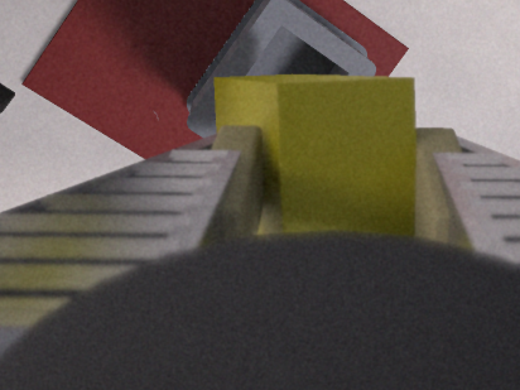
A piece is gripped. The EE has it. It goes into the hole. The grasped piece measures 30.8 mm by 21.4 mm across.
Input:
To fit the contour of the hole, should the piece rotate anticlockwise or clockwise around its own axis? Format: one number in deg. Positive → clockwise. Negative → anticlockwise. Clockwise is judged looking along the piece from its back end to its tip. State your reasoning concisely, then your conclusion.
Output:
Across its tip, its midline runs from (253, 75) to (258, 187)
Matched to the hole, that would run from (286, 85) to (224, 179)
So it's rolled about 36° anticlockwise
Answer: 36
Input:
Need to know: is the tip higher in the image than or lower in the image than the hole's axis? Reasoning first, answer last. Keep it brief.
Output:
Tip at (255, 131), hole at (282, 96)
Gap along the axis ≈ 22.4 mm
Pushed straight in, it lands at (254, 112)
Its miss has a component of 15.5 px toward the bottom of the picture
Scale that way ≈ 3.18 px/mm
Offset = 15.5 / 3.18 = 4.9 mm
Answer: Lower
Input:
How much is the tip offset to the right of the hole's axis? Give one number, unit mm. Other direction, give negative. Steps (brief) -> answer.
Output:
Tip at (255, 131), hole at (282, 96)
Gap along the axis ≈ 22.4 mm
Pushed straight in, it lands at (254, 112)
Its miss has a component of 28.8 px to the left
Scale that way ≈ 3.28 px/mm
Offset = 28.8 / 3.28 = 8.8 mm
Answer: -8.8
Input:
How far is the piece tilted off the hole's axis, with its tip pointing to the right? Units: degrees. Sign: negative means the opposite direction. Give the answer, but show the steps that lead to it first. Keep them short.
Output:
Tip at (255, 131)
50 mm back along its center line: (296, 153)
If it were straight, that would be at (261, 197)
The difference has a component of 36.1 px to the right
At about 4.97 px/mm, that's 36.1 / 4.97 = 7.3 mm
Its back end leans asin(7.3 / 50) = 8° that way, so its tip points to the left
Answer: -8
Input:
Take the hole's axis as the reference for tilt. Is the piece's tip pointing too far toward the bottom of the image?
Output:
Yes
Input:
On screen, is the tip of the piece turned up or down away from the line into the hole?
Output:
down
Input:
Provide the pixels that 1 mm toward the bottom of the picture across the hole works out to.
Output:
3.2
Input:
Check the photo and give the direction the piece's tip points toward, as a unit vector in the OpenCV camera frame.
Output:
[-0.29, -0.04, 0.96]
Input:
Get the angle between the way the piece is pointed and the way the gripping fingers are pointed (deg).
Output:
26°
